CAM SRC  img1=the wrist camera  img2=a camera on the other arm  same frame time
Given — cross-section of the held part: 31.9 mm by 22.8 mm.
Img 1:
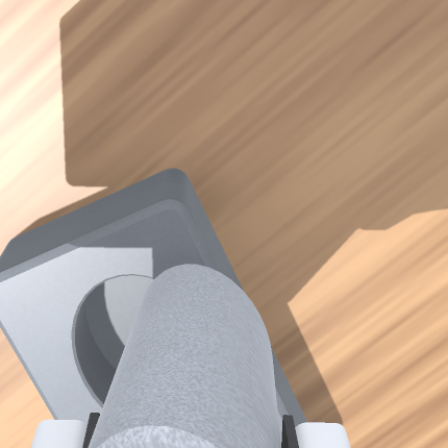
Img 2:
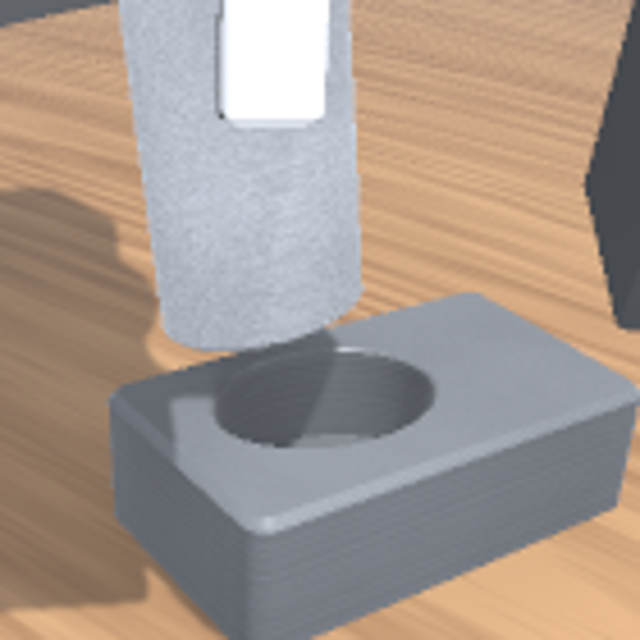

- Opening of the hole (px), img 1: (149, 358)
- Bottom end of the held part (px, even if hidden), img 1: (205, 345)
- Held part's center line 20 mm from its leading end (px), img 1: (199, 395)
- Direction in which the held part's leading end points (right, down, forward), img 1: [0.07, -0.18, 0.98]
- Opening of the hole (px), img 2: (325, 394)
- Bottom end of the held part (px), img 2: (264, 310)
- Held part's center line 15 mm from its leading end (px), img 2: (256, 221)
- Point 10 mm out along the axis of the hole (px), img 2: (329, 333)
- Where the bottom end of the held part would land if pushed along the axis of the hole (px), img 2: (263, 363)
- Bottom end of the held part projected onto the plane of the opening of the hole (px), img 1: (204, 322)
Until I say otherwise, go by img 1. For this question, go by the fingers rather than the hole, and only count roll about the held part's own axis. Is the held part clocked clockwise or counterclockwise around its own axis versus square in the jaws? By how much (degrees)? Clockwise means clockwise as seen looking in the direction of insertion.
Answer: 21° counterclockwise
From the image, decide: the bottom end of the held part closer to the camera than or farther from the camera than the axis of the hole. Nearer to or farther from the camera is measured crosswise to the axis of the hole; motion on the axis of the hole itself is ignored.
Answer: Closer
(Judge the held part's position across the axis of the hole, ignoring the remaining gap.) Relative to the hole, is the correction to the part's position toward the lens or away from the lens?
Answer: Away from the lens
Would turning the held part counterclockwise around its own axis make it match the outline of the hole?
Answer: Yes
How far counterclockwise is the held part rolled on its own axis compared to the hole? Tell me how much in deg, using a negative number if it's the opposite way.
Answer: -5
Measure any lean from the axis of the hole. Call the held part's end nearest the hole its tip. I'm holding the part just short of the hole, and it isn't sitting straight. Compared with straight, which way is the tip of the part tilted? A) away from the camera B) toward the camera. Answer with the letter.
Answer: A
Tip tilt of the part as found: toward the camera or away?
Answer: As found, the tip is tilted 6° away from the camera.
